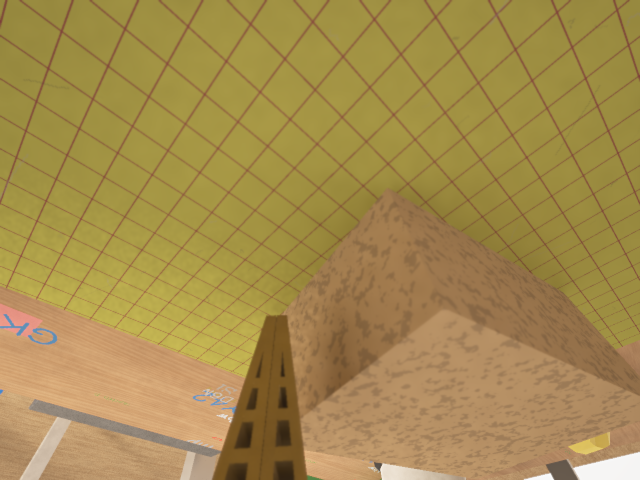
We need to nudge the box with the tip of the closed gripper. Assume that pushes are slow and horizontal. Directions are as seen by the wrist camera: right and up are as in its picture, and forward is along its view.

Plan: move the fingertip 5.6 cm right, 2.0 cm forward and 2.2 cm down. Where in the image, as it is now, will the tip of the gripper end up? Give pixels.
(403, 360)

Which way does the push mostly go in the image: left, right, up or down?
right

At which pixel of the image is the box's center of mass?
(438, 356)

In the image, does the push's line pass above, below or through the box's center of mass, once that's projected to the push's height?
Through it

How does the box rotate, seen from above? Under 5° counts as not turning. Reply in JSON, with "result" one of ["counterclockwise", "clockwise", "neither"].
{"result": "neither"}
